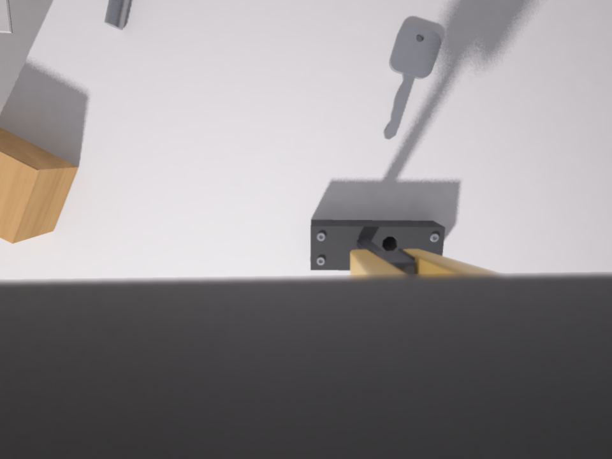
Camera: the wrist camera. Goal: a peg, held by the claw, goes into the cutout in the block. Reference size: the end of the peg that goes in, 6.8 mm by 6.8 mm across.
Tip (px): (363, 243)
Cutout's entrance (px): (390, 243)
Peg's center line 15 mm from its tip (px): (368, 248)
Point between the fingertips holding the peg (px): (384, 268)
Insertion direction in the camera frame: [0.01, -0.22, 0.98]
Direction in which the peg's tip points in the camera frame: [0.00, -0.12, 0.99]
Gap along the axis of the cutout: 2 mm
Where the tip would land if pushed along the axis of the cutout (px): (362, 242)
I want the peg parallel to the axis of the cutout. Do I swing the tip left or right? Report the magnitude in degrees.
Right, 1 degree
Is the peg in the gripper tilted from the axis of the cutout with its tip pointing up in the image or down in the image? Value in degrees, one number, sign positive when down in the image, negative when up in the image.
6
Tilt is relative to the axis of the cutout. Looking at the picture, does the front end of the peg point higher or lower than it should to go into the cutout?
lower
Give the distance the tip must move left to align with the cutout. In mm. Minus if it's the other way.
-15
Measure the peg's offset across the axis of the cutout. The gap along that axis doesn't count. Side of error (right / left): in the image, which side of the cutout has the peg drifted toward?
Left
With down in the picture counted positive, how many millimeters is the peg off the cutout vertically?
-1 mm
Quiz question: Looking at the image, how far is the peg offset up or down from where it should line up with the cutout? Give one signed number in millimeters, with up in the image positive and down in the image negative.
+1 mm
